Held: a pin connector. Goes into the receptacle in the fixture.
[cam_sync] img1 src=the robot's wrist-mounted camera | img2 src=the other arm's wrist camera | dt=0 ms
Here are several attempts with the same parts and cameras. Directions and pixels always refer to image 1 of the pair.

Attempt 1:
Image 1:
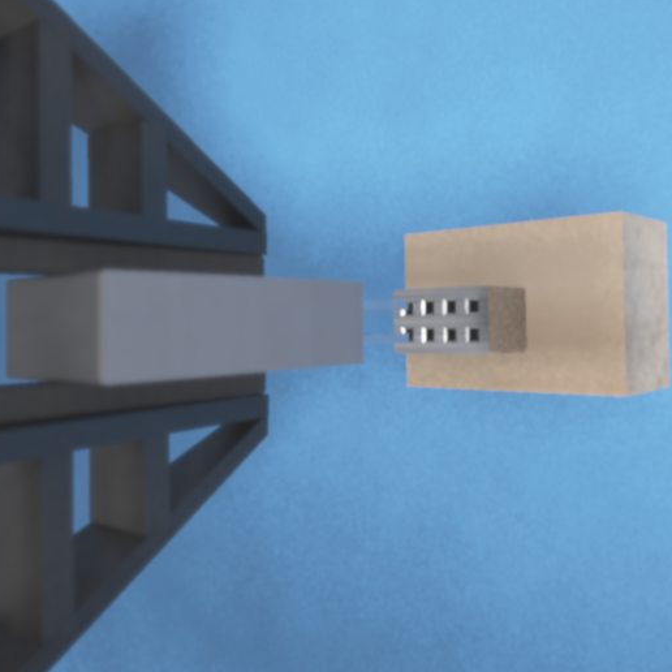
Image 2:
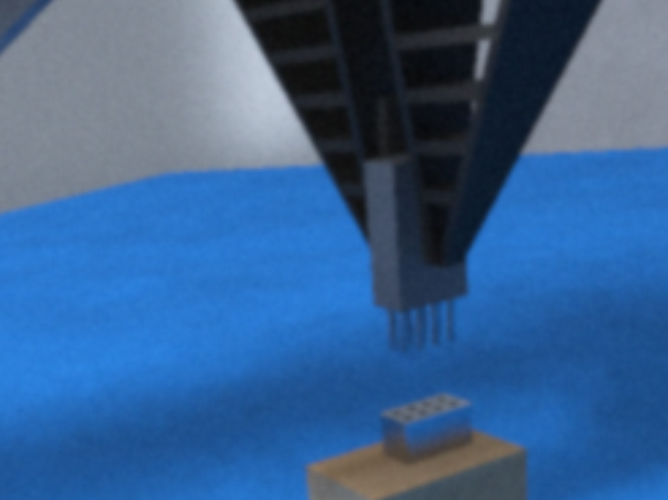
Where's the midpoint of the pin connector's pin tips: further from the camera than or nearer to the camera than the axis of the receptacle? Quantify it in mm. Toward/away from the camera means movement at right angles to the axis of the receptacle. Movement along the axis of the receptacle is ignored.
0 mm
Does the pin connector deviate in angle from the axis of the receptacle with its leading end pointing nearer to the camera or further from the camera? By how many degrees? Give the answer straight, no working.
0°

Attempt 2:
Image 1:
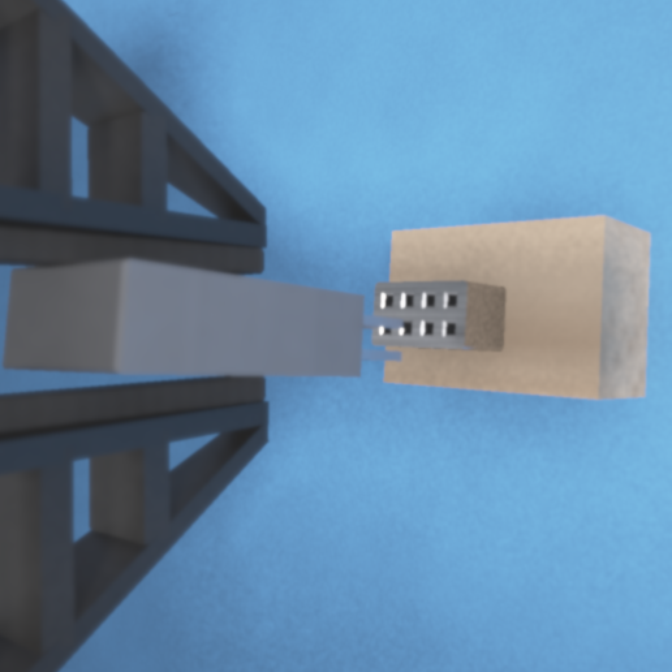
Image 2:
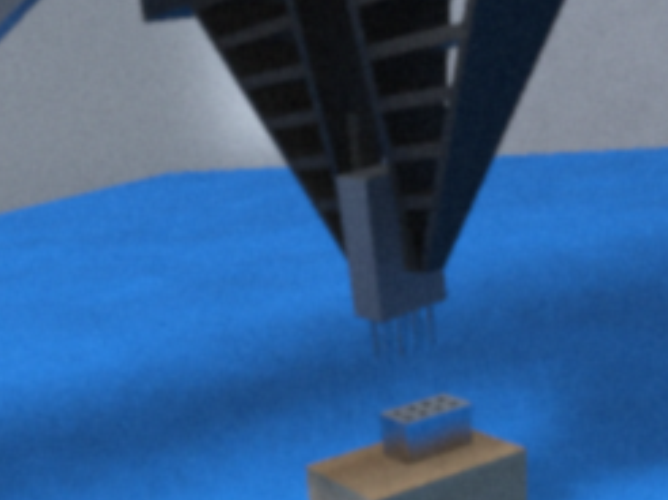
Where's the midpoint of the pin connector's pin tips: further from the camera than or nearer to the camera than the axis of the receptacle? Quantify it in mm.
1 mm nearer
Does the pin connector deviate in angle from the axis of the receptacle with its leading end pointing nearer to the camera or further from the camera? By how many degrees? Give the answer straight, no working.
4° further

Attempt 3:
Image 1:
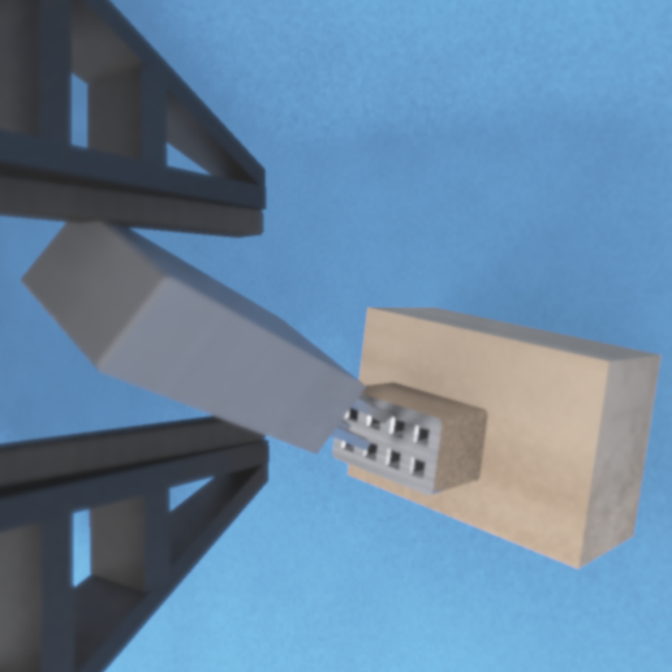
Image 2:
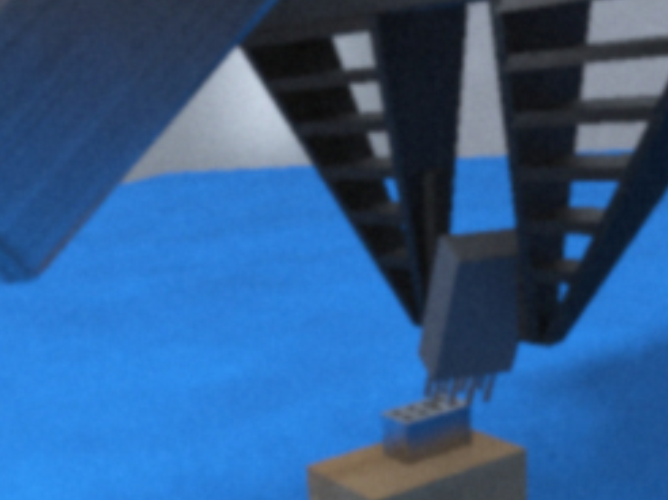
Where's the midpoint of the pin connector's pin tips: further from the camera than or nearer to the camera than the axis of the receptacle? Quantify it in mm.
4 mm further
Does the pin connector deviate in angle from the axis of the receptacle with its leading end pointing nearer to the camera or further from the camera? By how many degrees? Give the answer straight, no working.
14° further

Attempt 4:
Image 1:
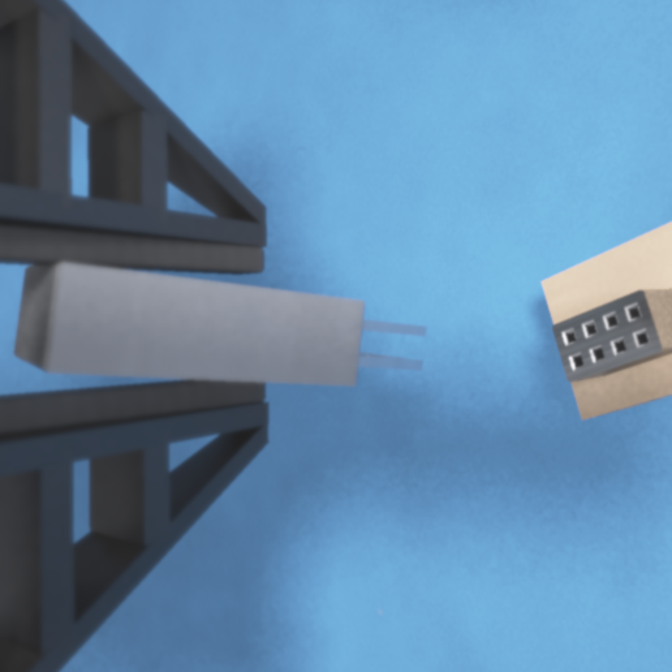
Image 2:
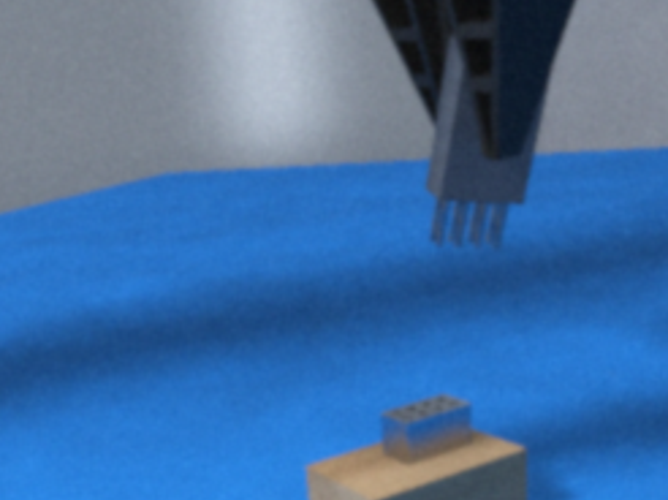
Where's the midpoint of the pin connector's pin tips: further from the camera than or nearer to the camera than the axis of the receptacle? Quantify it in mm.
8 mm further
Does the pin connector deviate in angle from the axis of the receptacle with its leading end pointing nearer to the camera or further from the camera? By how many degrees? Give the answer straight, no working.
9° nearer

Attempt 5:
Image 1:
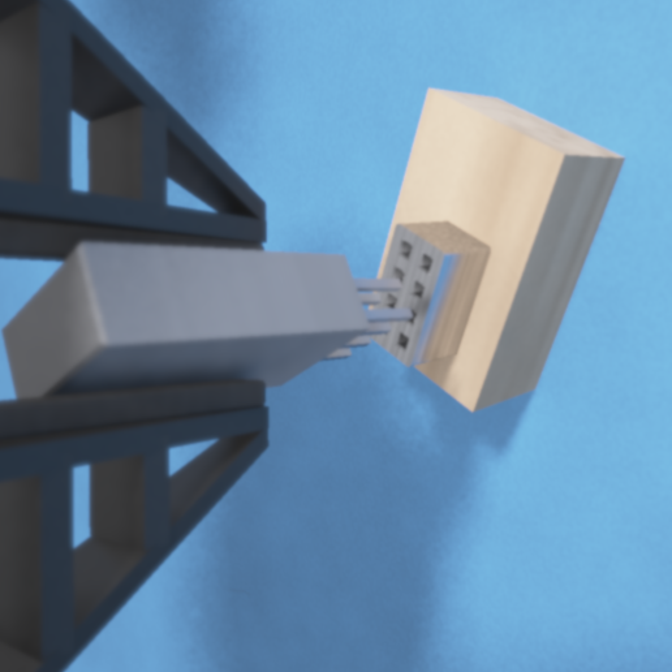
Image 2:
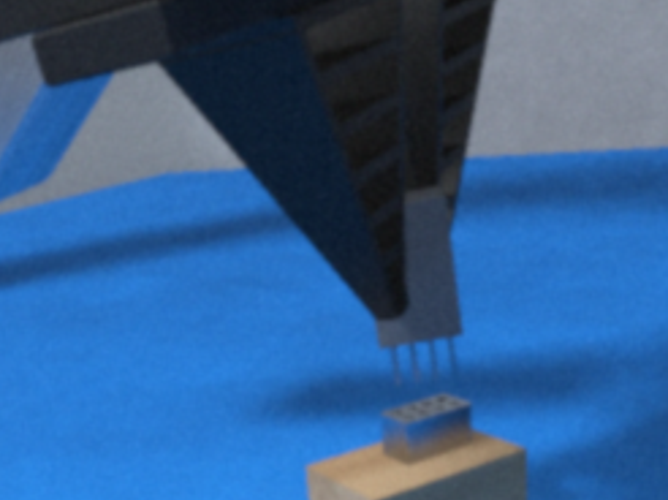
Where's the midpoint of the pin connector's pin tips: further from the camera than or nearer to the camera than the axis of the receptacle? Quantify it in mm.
0 mm
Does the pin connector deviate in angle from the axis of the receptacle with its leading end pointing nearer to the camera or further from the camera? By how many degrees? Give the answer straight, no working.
4° further

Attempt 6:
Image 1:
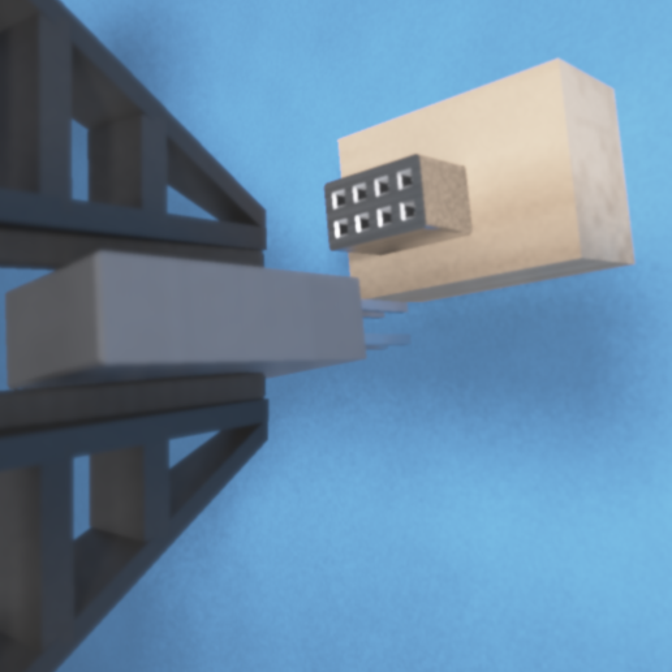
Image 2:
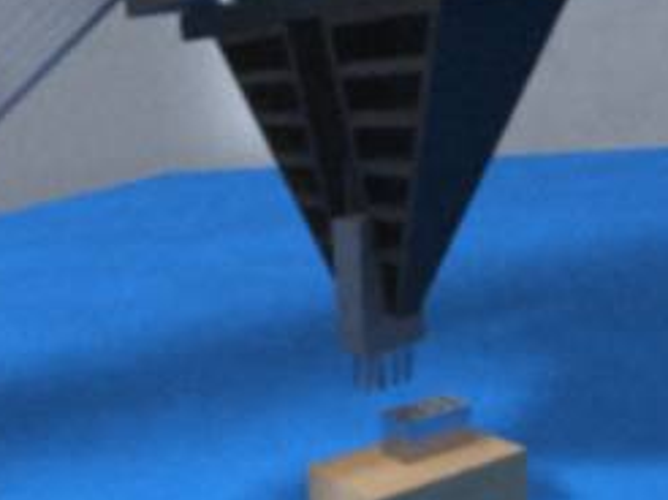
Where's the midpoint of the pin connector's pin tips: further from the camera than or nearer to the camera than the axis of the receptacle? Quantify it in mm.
2 mm nearer
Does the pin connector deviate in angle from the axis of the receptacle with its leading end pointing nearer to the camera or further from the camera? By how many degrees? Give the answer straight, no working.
1° nearer
